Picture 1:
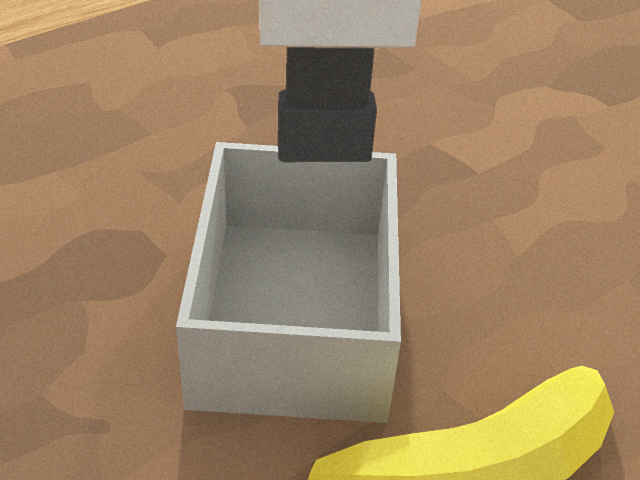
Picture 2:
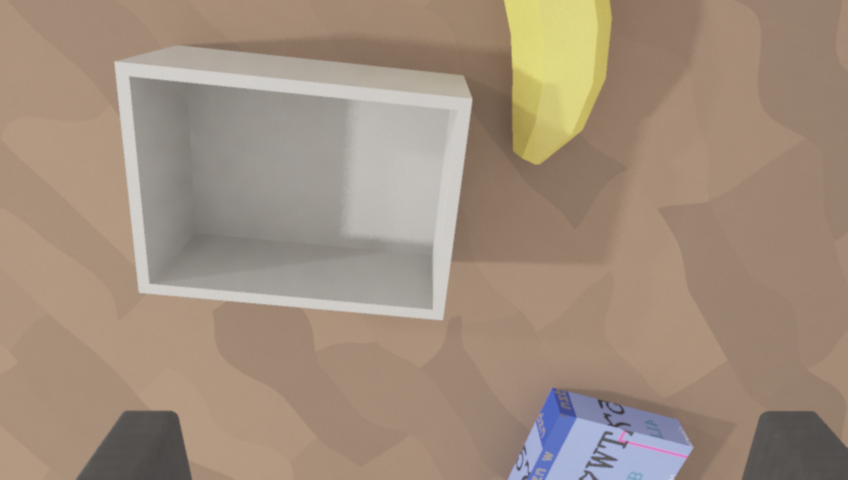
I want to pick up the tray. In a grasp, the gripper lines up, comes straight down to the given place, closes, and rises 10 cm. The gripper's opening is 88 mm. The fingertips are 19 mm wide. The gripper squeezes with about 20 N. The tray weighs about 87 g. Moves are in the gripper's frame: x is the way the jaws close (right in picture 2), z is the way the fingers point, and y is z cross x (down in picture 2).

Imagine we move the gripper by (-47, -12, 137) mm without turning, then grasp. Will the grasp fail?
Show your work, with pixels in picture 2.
Open fingertips: (194, 157) and (435, 156)
Their height above the table: 30 mm
Way in: a finger hits the tray at (458, 202).
Answer: Yes.
